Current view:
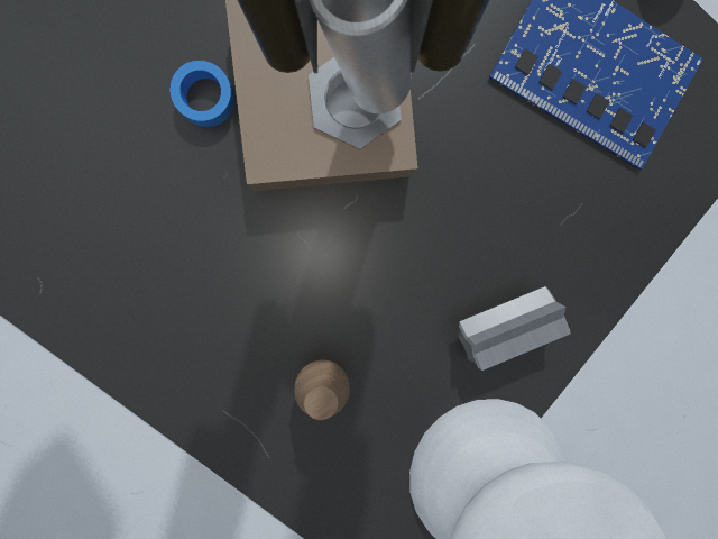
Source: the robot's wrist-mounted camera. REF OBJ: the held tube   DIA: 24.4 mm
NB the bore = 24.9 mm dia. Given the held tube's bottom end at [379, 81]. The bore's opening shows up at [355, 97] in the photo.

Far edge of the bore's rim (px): [361, 69]
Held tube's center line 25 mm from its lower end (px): [374, 55]
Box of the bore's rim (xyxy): [326, 68, 383, 126]
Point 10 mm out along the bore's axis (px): [356, 88]
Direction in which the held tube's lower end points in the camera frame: [0.12, -0.11, 0.99]
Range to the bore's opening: 19.2 cm
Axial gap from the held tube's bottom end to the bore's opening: 17.1 mm
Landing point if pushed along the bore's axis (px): [375, 97]
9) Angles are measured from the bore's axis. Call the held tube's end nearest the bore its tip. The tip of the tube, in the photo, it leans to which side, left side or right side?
right
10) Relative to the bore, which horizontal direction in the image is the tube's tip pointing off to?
Right
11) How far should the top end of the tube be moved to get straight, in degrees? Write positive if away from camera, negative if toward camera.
+6°
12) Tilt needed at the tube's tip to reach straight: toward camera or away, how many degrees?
Toward, 6°
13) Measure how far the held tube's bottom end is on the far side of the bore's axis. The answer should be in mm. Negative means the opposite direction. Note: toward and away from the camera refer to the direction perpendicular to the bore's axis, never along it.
2.1
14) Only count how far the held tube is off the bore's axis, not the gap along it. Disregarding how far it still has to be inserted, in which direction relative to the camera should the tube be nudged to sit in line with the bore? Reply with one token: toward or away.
toward
